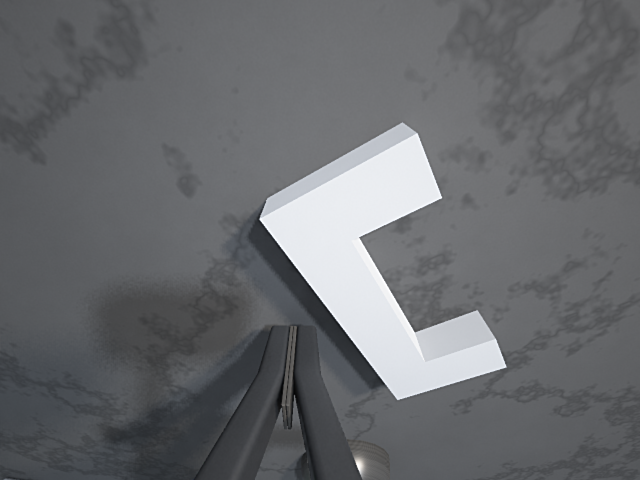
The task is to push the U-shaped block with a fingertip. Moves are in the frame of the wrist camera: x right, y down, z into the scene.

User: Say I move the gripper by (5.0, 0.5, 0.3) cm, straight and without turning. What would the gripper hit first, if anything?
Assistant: The U-shaped block

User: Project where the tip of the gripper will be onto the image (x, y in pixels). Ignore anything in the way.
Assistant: (410, 347)

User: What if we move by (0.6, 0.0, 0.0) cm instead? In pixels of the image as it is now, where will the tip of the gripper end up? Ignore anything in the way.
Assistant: (307, 337)

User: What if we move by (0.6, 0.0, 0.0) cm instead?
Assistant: (309, 337)
